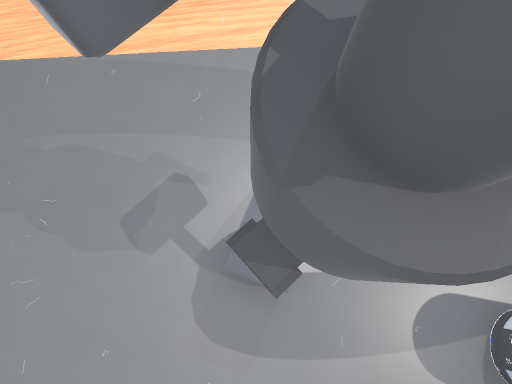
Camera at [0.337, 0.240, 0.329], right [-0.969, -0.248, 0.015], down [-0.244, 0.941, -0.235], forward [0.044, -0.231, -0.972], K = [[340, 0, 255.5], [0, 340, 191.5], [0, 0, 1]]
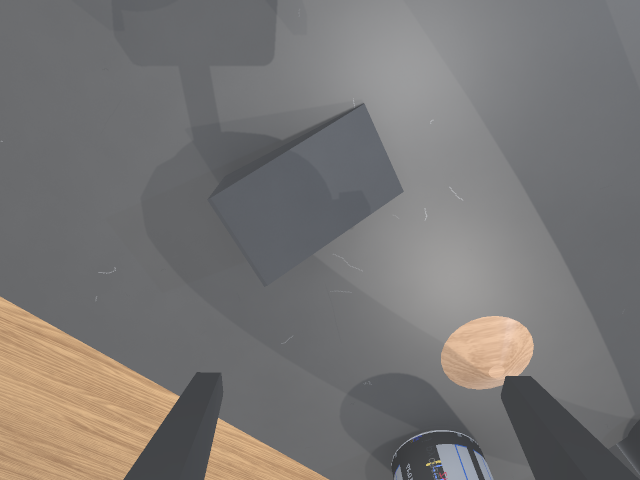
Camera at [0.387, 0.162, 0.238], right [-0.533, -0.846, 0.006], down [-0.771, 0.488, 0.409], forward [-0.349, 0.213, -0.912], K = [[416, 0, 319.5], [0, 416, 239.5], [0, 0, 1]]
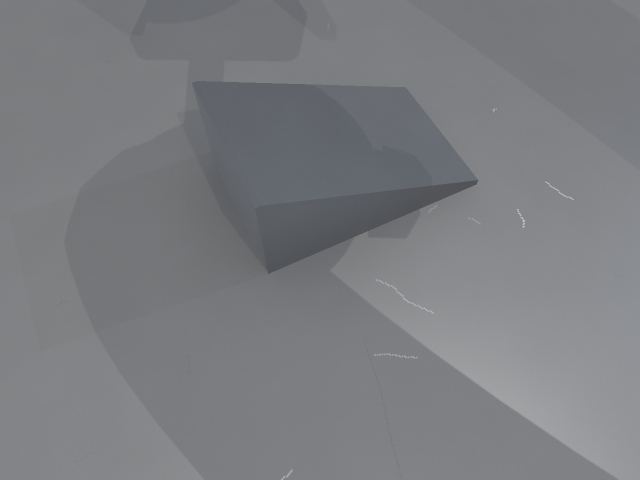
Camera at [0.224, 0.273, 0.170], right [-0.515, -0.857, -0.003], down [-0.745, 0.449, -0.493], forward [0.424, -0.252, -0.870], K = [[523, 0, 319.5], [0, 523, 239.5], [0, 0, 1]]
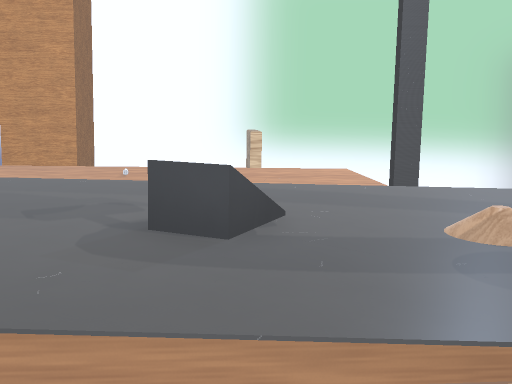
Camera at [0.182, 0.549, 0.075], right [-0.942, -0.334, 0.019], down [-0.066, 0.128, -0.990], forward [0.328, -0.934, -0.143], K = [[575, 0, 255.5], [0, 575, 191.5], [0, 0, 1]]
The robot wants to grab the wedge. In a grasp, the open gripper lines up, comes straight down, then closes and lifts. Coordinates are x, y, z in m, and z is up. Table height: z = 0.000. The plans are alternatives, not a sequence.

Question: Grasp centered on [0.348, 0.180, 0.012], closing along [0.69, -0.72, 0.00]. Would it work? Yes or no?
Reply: No

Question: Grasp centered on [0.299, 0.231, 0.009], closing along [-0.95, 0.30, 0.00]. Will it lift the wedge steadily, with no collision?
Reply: No
